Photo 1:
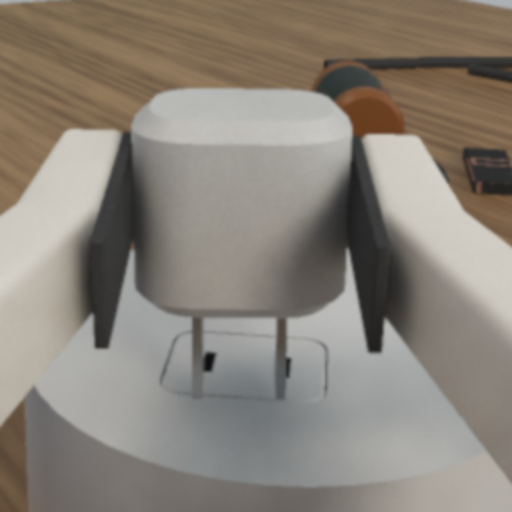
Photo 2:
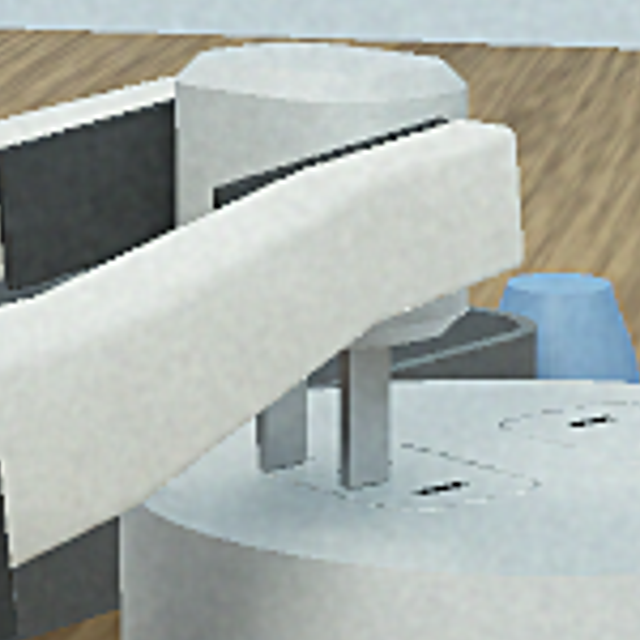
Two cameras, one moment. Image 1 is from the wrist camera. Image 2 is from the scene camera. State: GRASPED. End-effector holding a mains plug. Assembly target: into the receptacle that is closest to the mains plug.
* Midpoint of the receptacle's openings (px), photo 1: (246, 364)
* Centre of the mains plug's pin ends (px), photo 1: (238, 389)
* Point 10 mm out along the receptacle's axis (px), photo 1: (248, 309)
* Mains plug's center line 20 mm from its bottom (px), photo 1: (240, 270)
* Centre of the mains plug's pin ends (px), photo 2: (323, 476)
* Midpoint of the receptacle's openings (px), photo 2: (403, 477)
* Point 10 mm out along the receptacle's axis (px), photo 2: (403, 390)
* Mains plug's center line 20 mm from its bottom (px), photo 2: (322, 296)
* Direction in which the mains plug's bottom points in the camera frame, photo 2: [-0.01, 0.96, 0.26]
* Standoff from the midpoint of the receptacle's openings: 2 mm
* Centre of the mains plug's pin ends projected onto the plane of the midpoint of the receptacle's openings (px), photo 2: (323, 493)
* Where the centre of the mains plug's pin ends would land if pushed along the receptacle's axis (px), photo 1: (238, 400)
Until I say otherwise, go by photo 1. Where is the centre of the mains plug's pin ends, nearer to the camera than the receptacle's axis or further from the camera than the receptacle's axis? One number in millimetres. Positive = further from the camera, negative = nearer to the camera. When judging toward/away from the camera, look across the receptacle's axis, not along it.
-11
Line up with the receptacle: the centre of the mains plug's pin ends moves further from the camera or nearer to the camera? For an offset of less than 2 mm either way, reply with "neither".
Further
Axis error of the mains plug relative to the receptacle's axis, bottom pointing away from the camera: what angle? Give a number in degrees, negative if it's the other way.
0
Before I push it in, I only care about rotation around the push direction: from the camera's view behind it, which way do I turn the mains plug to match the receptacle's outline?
Clockwise
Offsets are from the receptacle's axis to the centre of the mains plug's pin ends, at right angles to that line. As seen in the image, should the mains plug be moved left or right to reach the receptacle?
Right
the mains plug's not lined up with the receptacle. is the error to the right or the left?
to the left
